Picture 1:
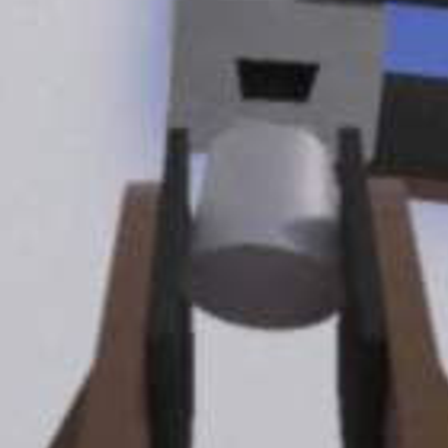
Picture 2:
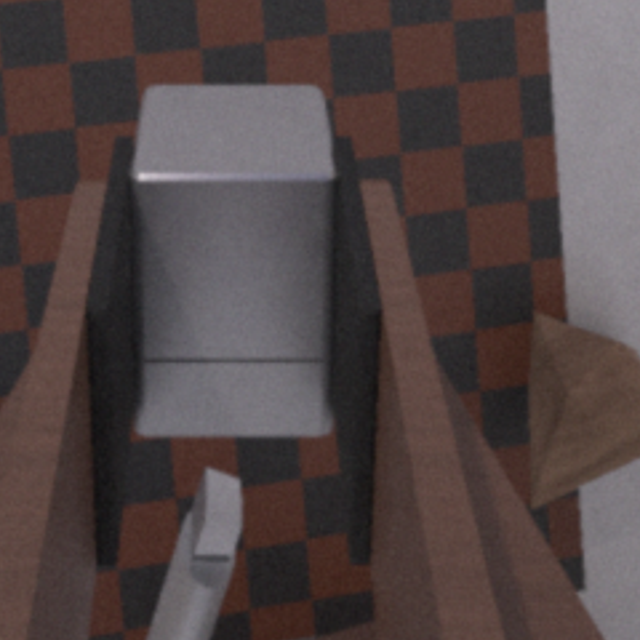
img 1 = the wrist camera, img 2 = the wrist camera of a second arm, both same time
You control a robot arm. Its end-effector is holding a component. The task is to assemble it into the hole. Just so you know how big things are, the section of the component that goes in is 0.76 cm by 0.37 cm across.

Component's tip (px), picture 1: (271, 140)
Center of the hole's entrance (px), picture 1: (276, 81)
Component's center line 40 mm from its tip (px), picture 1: (263, 266)
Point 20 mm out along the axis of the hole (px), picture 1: (288, 177)
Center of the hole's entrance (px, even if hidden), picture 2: (233, 366)
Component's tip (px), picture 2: (223, 497)
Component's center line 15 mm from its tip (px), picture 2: (185, 614)
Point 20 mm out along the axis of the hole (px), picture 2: (233, 551)
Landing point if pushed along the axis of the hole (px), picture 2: (223, 359)
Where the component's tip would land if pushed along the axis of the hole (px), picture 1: (263, 71)

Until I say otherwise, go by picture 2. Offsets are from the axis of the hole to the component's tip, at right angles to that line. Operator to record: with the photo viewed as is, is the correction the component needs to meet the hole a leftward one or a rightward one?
Rightward

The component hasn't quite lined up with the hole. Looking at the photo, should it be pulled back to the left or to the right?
It should be pulled back to the right.

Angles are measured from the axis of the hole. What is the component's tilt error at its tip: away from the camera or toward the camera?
The tip is off by 5° toward the camera.

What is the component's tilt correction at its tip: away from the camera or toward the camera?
The tip needs 5° away from the camera.

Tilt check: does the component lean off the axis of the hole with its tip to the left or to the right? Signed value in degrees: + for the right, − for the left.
15

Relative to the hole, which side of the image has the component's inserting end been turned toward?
Right

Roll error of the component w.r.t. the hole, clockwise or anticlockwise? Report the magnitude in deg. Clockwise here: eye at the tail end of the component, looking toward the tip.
Clockwise, 1°

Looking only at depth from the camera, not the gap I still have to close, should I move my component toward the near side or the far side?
Toward the near side.

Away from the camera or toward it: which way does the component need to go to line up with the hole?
toward

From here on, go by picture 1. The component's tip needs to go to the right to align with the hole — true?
Yes

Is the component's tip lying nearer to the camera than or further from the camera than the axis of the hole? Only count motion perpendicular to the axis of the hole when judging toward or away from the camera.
Nearer

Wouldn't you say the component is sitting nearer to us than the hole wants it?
Yes
